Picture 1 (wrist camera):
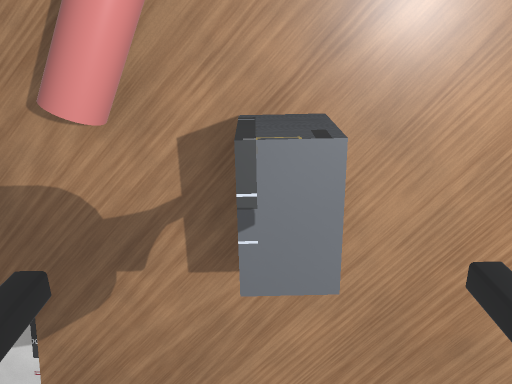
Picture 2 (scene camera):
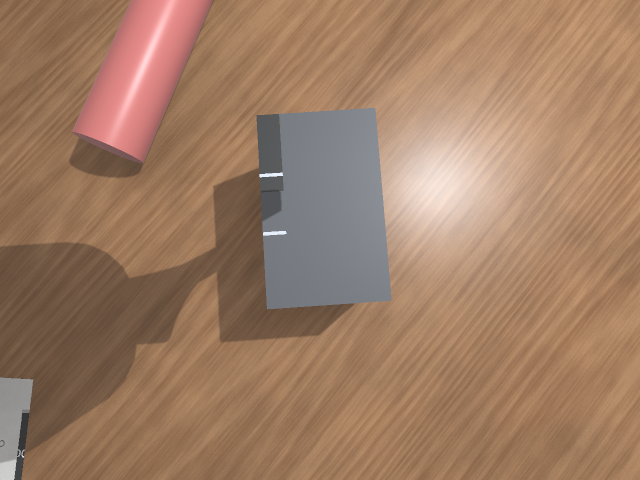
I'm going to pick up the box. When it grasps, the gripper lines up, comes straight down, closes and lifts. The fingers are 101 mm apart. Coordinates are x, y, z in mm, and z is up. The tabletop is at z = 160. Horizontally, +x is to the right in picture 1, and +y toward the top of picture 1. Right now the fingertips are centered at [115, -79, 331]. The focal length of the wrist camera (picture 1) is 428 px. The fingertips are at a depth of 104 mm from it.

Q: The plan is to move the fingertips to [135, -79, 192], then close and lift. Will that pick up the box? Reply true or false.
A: true

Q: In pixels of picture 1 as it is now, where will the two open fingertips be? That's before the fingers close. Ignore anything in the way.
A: [198, 145] and [383, 141]

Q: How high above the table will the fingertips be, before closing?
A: 32 mm

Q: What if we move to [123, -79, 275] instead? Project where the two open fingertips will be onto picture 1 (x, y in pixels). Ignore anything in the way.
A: [140, 200] and [417, 194]

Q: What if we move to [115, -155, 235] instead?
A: [157, 308] and [354, 304]

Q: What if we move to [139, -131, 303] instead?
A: [178, 368] and [471, 362]

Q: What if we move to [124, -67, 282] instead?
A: [132, 174] and [431, 167]

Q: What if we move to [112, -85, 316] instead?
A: [65, 271] and [427, 264]
